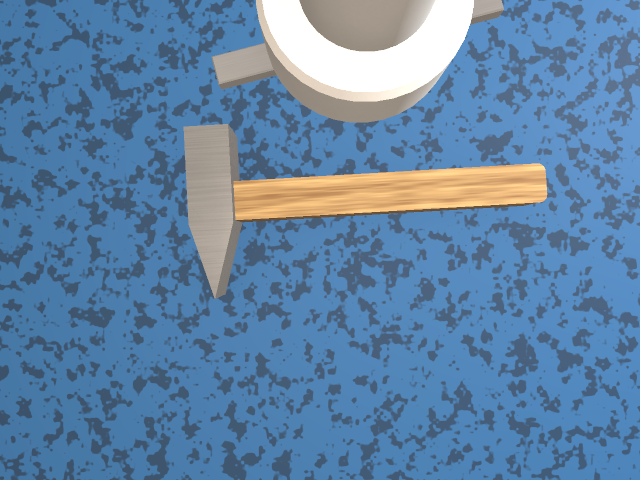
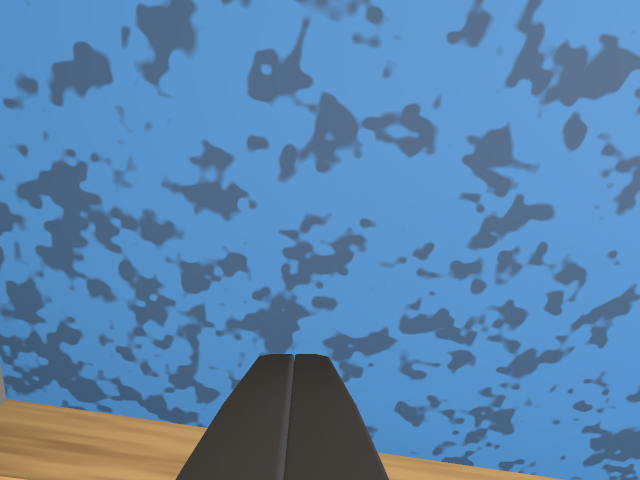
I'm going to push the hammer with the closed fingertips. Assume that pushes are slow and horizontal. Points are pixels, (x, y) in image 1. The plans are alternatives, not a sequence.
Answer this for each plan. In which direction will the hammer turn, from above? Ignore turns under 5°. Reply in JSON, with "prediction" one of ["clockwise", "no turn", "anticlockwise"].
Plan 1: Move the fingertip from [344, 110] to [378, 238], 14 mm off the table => {"prediction": "clockwise"}
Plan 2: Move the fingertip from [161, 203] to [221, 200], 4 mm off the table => {"prediction": "no turn"}
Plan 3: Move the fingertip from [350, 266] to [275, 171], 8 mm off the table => {"prediction": "anticlockwise"}
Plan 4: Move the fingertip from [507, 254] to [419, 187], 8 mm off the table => {"prediction": "anticlockwise"}
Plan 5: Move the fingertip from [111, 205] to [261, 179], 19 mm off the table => {"prediction": "clockwise"}
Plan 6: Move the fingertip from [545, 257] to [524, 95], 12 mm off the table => {"prediction": "anticlockwise"}
